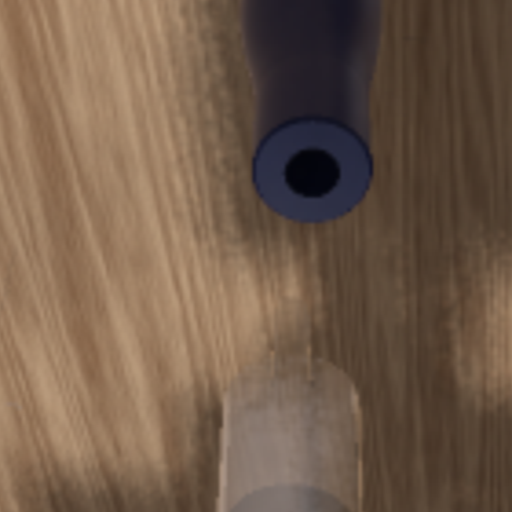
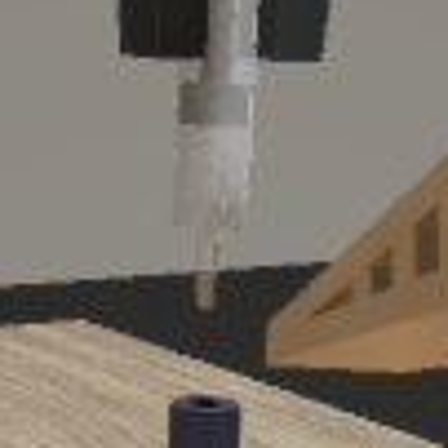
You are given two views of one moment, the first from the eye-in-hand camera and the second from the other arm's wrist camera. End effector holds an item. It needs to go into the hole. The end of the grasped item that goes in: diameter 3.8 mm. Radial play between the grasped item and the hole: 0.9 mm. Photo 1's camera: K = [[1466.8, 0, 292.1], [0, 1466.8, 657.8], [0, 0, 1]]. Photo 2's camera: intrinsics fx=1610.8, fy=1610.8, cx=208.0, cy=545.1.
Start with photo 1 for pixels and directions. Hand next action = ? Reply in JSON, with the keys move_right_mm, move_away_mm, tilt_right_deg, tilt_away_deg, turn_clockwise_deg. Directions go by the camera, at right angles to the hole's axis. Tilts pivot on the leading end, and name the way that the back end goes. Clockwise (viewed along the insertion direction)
{"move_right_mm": 2.0, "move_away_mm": -5.0, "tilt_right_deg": 0, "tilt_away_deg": 0, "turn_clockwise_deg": 0}
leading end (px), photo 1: (292, 310)
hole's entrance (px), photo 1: (312, 173)
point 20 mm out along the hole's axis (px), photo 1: (313, 298)
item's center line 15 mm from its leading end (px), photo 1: (291, 414)
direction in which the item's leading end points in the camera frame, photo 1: [0.01, -0.77, 0.63]
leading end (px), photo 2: (204, 306)
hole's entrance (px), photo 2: (205, 403)
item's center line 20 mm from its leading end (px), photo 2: (210, 184)
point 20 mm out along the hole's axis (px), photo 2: (211, 283)
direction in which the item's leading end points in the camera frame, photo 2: [-0.05, 0.94, 0.33]
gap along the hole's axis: 15.1 mm
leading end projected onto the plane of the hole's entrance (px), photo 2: (200, 395)
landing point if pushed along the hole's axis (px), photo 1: (292, 217)
